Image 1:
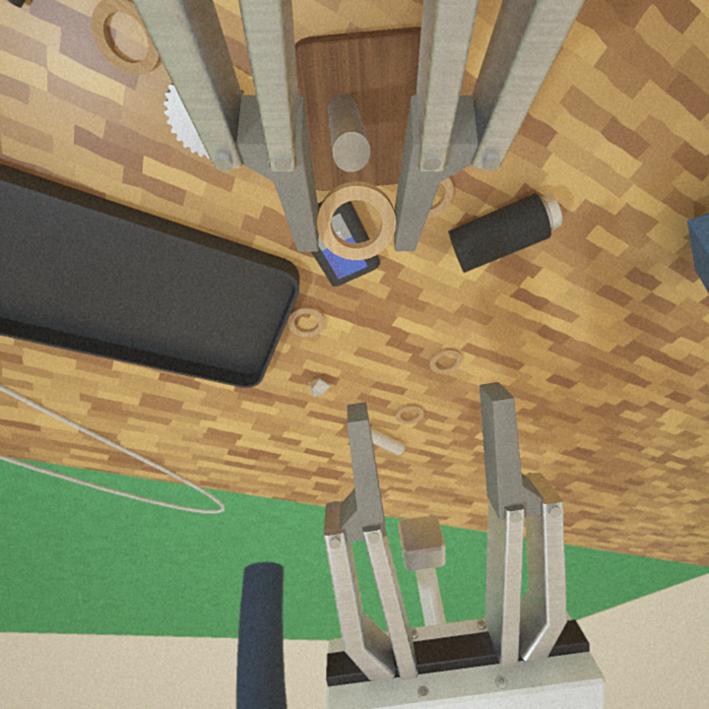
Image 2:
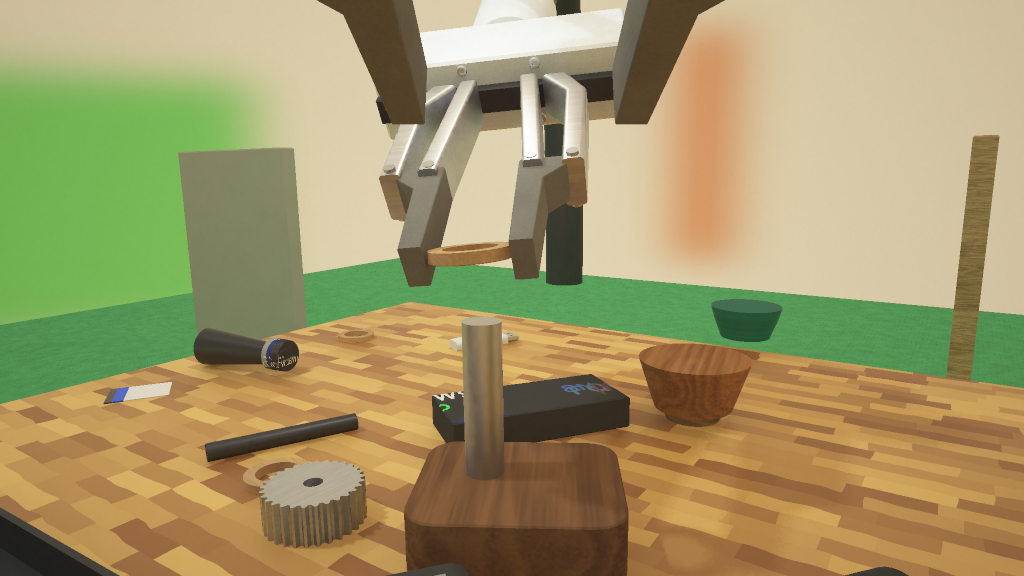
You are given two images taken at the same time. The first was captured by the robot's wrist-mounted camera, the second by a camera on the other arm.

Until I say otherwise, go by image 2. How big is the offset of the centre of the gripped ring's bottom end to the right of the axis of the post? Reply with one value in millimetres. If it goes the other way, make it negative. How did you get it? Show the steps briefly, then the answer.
Leading end at (471, 259), post at (481, 320)
Gap along the axis ≈ 24.0 mm
Pushed straight on, it lands at (473, 331)
Its miss has a component of 8.6 px to the left
Scale that way ≈ 2.91 px/mm
Offset = 8.6 / 2.91 = 3.0 mm
=> -3.0
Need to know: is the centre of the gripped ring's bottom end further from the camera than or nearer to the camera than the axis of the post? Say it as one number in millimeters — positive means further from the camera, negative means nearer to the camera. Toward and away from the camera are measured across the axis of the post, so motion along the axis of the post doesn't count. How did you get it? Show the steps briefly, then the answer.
Image 2: leading end at (471, 259), post at (481, 320)
Image 1: leading end at (356, 220), post at (351, 152)
Let g be the gap along the axis, d the offset away from image 2's camera, and s the offset to the right in image 2
s ≈ -2.9 mm
In image 2 it looks 19.9 mm out along the axis: 0.97 g + 0.23 d = 19.9
In image 1 it looks 21.9 mm out along the axis: 0.32 g - 0.95 d + 0.02 s = 21.9
Solving: g = 24.1 mm, d = -15.0 mm
=> -15.0
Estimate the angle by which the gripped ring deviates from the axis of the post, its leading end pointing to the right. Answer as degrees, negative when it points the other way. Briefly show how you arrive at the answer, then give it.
Leading end at (471, 259)
10 mm back along its center line: (468, 229)
If it were straight, that would be at (470, 229)
The difference has a component of 2.3 px to the left
At about 3.1 px/mm, that's 2.3 / 3.1 = 0.7 mm
Its rear end leans asin(0.7 / 10) = 4° that way, so its leading end points to the right
=> +4
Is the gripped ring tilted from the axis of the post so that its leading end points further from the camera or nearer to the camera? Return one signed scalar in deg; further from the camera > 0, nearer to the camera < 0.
-1
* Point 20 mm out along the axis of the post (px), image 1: (355, 172)
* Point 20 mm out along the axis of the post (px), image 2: (480, 265)
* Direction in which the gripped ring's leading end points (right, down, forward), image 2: [0.09, 0.98, 0.17]
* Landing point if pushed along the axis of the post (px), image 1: (351, 192)
